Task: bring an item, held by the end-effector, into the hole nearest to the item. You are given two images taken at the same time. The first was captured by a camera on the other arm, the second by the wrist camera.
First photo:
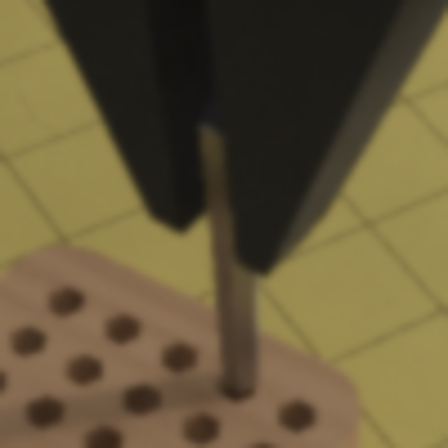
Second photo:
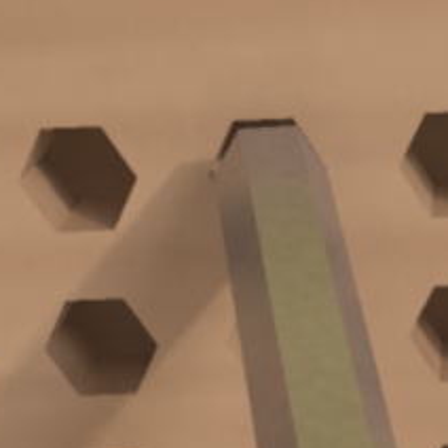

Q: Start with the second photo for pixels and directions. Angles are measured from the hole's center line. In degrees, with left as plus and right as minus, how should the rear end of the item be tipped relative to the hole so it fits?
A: +11°
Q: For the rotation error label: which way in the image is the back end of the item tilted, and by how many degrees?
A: Right, 11°
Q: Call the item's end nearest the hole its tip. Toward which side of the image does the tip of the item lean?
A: Left
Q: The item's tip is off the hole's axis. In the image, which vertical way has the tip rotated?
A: Up
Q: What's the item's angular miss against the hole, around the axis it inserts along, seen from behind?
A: 2 degrees clockwise
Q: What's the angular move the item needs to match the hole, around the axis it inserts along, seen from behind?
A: 2 degrees counterclockwise
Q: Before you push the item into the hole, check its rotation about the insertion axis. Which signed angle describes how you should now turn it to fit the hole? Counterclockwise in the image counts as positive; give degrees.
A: +2°
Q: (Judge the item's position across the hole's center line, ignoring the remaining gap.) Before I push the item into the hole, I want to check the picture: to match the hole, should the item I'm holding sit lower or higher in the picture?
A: lower
